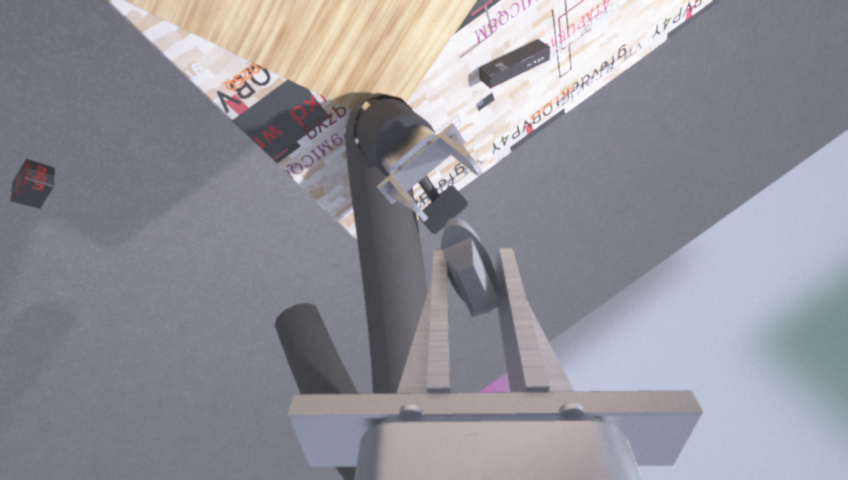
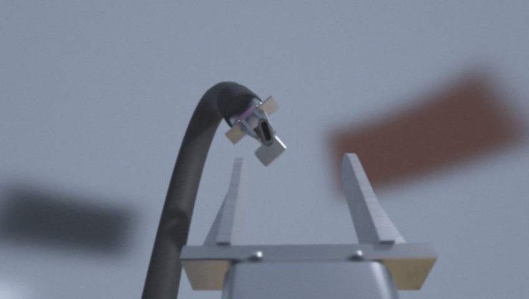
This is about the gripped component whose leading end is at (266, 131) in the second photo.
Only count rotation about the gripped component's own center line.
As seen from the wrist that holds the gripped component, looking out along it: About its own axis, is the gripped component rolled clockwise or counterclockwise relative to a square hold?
Counterclockwise
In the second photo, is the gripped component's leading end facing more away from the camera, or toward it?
Toward
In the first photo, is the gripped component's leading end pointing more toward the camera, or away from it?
Away
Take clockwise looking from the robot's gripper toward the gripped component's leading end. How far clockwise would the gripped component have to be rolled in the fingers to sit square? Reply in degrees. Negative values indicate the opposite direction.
22.3
